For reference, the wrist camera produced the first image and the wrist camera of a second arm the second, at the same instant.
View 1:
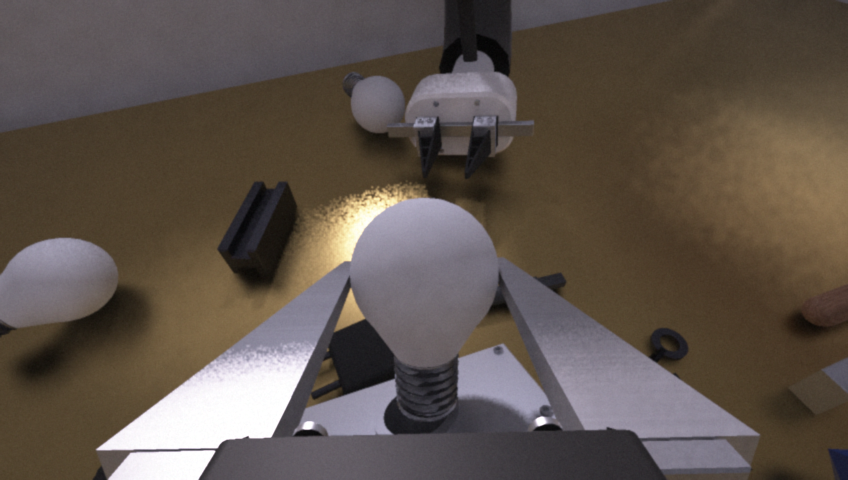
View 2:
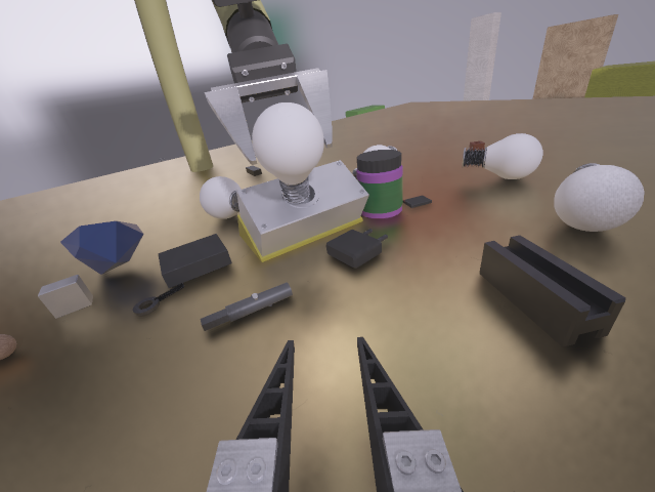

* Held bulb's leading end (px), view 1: (427,400)
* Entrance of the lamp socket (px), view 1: (416,410)
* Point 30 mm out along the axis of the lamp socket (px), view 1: (401,348)
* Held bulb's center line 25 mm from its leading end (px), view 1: (426,348)
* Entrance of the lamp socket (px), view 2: (300,192)
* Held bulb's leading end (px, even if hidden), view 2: (296,193)
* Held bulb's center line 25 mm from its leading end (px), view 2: (293,173)
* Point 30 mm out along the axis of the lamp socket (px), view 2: (303,167)
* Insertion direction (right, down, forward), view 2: [-0.15, 0.54, 0.83]
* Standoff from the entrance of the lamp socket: 2 mm
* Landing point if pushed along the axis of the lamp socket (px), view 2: (296,195)
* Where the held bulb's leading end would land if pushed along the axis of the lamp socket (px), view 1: (428,404)

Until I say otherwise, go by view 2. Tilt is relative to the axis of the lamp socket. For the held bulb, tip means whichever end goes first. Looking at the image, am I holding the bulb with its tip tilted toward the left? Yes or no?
No

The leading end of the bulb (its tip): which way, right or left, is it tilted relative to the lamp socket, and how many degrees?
Right, 9°

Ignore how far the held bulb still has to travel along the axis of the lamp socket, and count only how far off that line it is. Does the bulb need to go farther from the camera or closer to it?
Farther from the camera, by 4 mm.

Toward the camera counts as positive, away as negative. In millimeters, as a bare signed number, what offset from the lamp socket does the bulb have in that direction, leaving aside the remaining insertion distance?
4

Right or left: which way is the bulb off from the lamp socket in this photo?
It's off to the left.

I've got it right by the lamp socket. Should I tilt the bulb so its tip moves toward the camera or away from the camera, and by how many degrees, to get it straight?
Tip toward the camera, 3°

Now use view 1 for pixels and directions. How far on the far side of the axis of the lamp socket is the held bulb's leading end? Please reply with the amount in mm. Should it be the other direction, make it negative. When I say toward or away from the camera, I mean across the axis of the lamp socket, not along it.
2
